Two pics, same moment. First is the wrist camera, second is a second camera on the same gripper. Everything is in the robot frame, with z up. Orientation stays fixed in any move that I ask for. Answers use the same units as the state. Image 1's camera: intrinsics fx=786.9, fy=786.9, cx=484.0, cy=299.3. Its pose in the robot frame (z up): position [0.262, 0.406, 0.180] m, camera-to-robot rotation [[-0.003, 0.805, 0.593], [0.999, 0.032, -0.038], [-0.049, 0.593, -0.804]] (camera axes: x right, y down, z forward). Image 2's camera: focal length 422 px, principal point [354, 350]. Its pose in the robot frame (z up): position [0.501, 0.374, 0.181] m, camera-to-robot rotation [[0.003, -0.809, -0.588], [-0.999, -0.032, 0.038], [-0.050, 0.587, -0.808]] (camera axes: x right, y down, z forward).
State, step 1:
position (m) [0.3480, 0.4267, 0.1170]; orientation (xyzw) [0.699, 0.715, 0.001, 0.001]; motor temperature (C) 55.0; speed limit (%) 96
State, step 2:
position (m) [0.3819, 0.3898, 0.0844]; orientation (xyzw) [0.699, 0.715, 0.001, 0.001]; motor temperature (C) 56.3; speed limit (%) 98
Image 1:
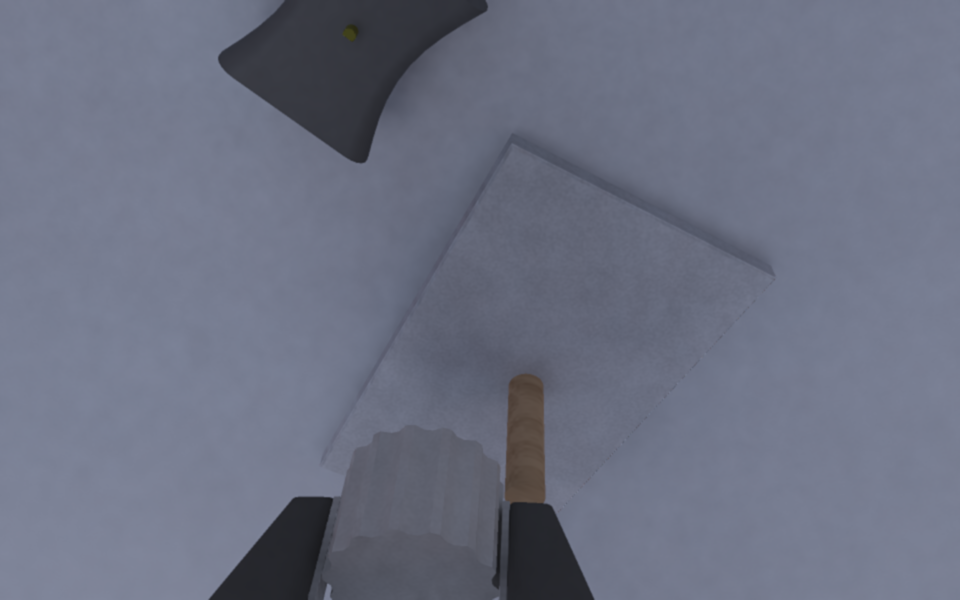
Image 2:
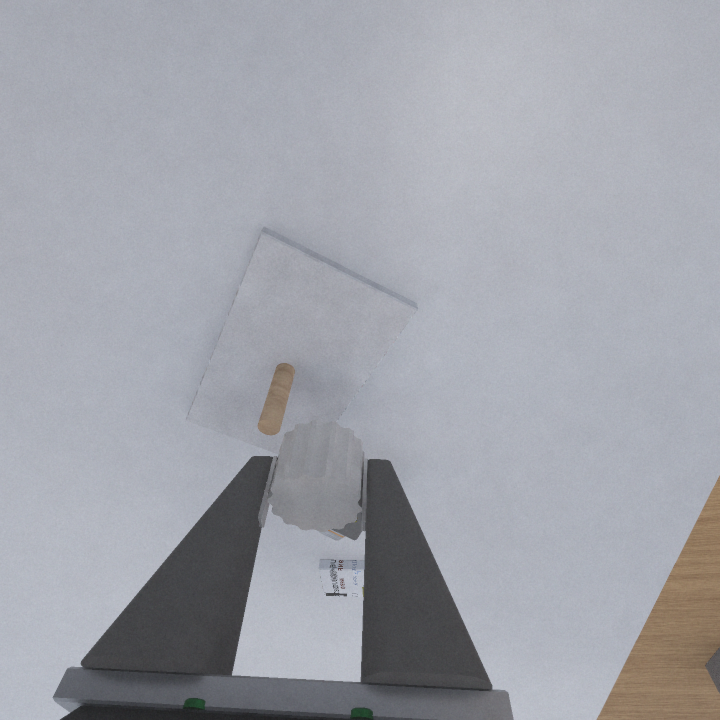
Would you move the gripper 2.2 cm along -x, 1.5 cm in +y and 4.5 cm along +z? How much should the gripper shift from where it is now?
[-0.0220, 0.0150, 0.0450]
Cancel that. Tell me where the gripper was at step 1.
[0.3480, 0.4267, 0.1170]
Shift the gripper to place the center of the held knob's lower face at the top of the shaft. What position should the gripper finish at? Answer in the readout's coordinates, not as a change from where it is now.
[0.3893, 0.4094, 0.0815]
